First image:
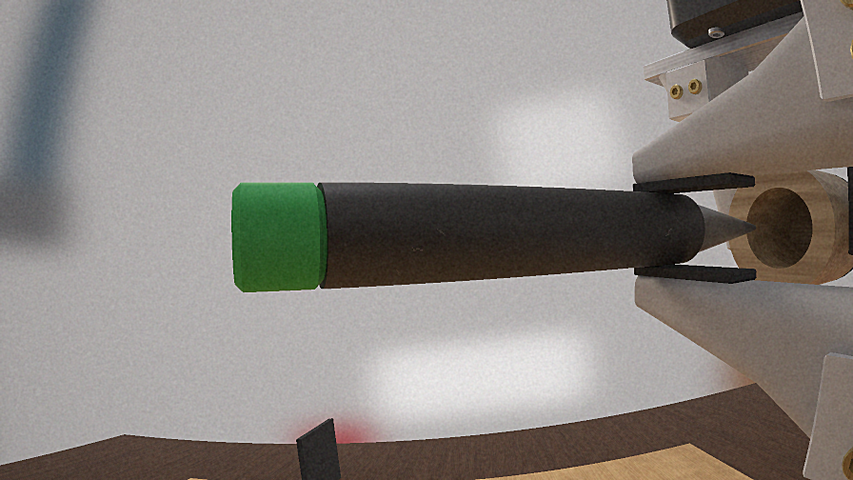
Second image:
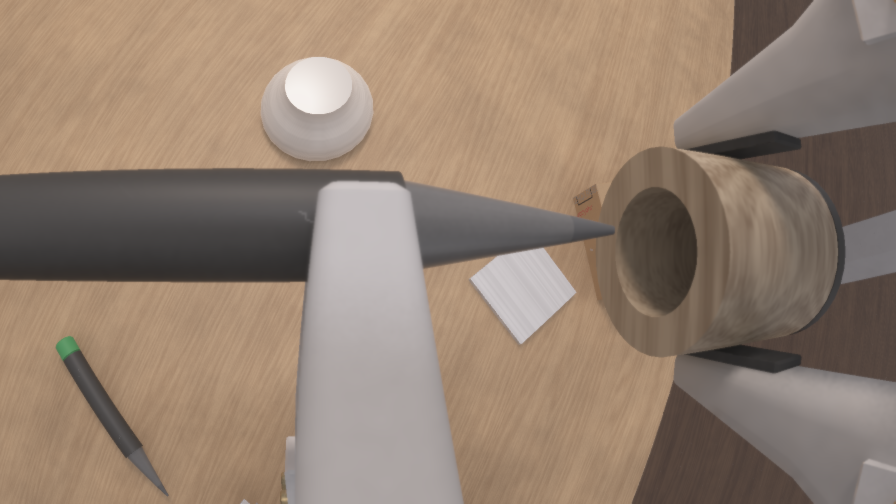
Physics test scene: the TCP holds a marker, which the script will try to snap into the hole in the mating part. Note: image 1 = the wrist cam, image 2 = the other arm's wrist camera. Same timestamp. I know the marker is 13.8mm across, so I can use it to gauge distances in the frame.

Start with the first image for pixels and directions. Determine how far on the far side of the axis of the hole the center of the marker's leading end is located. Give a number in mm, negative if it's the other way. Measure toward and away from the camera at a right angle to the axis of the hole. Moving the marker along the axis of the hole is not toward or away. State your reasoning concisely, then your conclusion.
The first image: leading end at (753, 227), hole at (778, 228)
The second image: leading end at (612, 230), hole at (652, 251)
Let g be the gap along the axis, d the offset away from the first image's camera, and s the offset downward in the first image
s ≈ -0.2 mm
In the first image it looks 6.5 mm out along the axis: 0.44 g + 0.9 d = 6.5
In the second image it looks 6.0 mm out along the axis: 0.76 g + 0.64 s = 6.0
Solving: g = 8.1 mm, d = 3.3 mm
Final answer: 3.3
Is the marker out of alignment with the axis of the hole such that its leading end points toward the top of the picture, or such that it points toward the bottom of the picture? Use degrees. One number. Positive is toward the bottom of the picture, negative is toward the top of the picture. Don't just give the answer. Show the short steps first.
Leading end at (753, 227)
50 mm back along its center line: (617, 229)
If it were straight, that would be at (617, 229)
The difference has a component of 0.3 px toward the bottom of the picture
At about 5.69 px/mm, that's 0.3 / 5.69 = 0.1 mm
Its back end leans asin(0.1 / 50) = 0° that way
Final answer: 0
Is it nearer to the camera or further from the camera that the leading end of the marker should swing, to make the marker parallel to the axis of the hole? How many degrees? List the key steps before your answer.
Leading end at (753, 227)
50 mm back along its center line: (617, 229)
If it were straight, that would be at (617, 229)
The difference has a component of 0.0 px nearer to the camera
At about 3.87 px/mm, that's 0.0 / 3.87 = 0.0 mm
Its back end leans asin(0.0 / 50) = 0° that way
Final answer: 0°
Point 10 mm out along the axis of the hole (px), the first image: (761, 228)
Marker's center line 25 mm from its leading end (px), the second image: (452, 227)
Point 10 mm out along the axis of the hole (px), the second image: (601, 251)
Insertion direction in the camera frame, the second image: [0.96, 0.00, 0.29]
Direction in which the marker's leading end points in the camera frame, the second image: [0.96, 0.00, 0.28]
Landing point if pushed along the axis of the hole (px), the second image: (653, 231)
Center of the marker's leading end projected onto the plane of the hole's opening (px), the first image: (767, 227)
